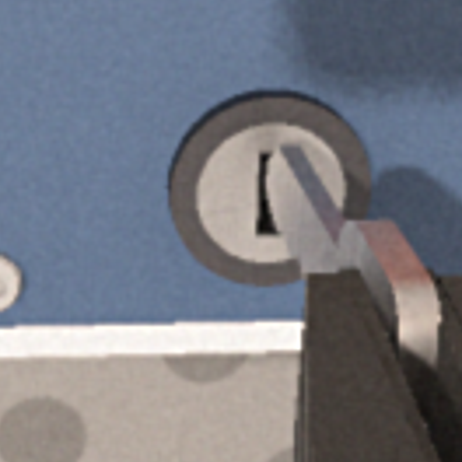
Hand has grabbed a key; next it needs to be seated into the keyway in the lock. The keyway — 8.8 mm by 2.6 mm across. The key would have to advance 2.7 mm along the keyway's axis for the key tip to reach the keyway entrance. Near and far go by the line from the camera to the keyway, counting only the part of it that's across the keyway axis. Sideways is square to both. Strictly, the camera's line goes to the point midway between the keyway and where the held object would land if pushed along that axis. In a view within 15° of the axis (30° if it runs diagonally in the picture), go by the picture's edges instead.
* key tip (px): (277, 174)
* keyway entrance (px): (270, 194)
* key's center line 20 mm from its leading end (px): (329, 265)
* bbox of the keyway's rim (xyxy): [255, 150, 286, 236]
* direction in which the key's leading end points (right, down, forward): [-0.10, -0.46, 0.88]
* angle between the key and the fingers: 7 degrees
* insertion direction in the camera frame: [-0.02, -0.41, 0.91]
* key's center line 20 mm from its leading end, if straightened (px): (311, 255)
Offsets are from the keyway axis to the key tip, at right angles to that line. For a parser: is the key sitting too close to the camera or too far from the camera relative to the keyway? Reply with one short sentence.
It is too close to the camera.
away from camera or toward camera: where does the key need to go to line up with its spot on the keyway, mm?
away from camera, 3 mm
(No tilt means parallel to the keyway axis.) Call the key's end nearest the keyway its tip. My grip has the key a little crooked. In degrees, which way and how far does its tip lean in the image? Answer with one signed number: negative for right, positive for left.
3°
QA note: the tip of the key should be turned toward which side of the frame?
Right
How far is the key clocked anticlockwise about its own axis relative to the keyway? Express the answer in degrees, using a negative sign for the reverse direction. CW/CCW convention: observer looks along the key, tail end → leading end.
-2
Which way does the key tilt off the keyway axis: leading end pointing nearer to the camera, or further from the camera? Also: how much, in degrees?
nearer, 5 degrees
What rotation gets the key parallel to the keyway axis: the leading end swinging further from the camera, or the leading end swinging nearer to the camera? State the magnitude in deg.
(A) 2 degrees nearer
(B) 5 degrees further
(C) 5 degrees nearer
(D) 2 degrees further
B
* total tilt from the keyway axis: 6 degrees
